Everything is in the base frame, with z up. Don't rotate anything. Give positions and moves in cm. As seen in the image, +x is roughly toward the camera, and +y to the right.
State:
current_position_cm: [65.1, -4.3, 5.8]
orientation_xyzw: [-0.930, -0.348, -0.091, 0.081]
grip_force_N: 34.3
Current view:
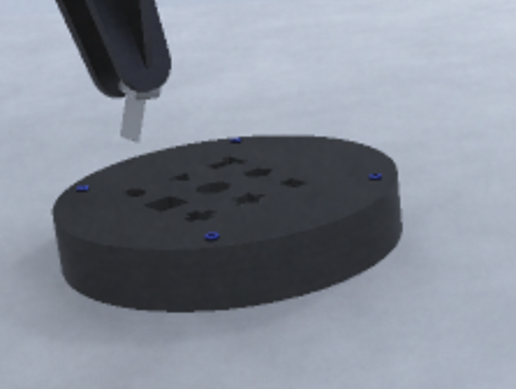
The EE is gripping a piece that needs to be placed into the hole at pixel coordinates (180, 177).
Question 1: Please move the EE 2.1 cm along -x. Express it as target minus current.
[-2.1, 0.0, 0.0]

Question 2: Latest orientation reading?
[-0.930, -0.348, -0.091, 0.081]
